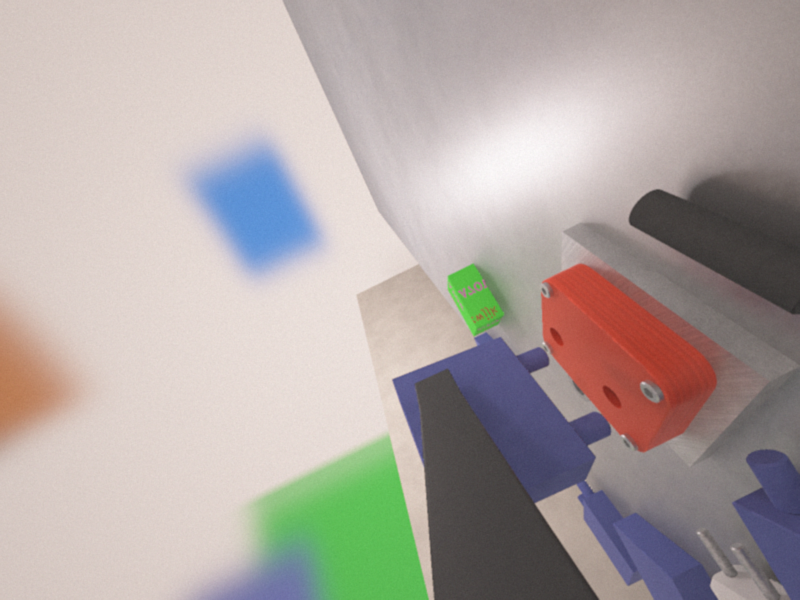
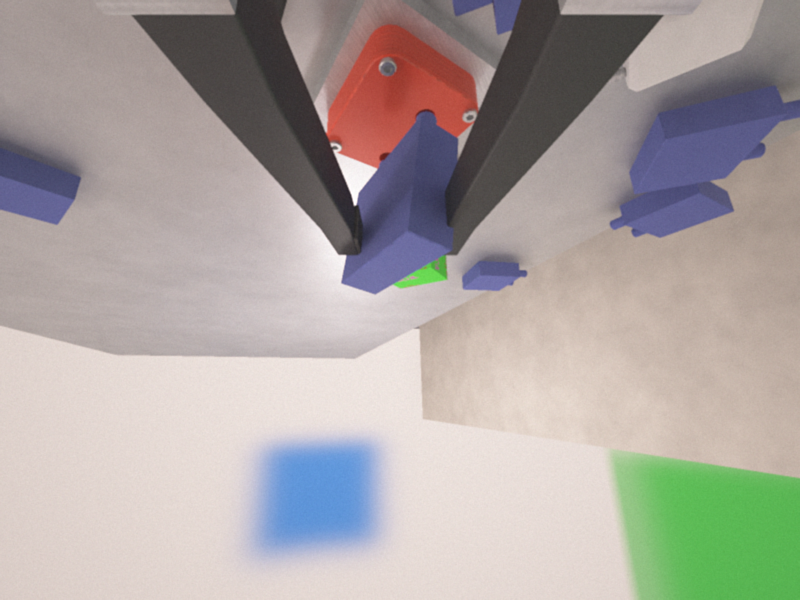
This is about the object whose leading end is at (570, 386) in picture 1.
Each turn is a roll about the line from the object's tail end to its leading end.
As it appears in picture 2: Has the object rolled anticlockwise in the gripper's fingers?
No
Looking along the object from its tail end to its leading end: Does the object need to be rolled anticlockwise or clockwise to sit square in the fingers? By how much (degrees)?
Anticlockwise, 31.2°
